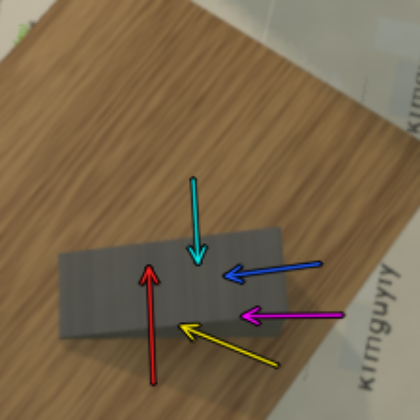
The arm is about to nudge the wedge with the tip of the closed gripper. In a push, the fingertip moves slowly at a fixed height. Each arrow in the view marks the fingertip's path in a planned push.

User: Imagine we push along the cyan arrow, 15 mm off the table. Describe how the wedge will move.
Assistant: It slides along with almost no turn.
